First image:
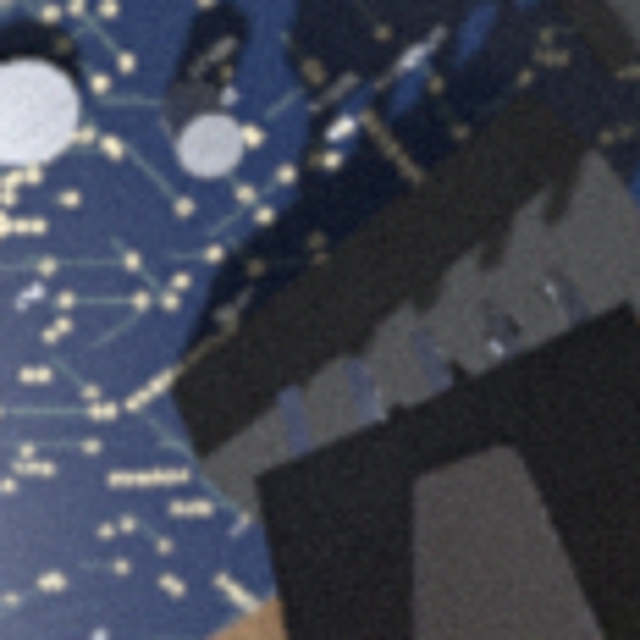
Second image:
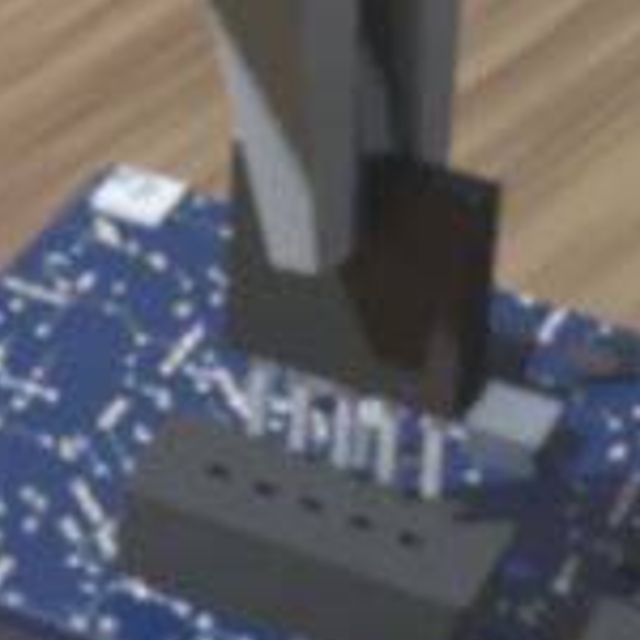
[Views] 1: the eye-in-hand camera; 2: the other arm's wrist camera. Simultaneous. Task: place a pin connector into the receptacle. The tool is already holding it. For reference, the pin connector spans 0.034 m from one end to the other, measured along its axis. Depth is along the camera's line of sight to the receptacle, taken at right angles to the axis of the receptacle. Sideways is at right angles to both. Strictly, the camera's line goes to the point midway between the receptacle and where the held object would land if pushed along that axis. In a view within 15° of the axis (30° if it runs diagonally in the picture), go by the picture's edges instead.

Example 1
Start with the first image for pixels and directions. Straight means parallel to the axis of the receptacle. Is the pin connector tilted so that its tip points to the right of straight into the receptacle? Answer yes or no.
yes
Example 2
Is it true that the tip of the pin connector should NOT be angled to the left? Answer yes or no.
no
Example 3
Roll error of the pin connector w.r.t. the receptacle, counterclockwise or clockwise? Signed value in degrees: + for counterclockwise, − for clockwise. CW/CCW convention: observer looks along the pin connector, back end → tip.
-12
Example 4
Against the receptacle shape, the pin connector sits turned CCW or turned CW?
CW
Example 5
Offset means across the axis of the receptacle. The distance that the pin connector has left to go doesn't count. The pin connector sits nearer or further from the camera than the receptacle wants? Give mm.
Nearer, 6.1 mm.
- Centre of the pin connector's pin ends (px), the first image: (422, 337)
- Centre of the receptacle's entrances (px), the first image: (452, 376)
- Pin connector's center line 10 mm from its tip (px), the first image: (455, 419)
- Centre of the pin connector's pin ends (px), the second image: (343, 461)
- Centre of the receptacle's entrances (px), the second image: (316, 504)
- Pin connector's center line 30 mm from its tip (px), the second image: (362, 193)
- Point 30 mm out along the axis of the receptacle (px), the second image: (360, 254)
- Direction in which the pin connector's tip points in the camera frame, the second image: [0.03, 0.91, 0.41]
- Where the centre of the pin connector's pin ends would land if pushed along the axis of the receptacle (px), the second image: (341, 474)
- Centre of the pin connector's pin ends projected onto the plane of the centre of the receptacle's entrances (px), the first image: (414, 325)
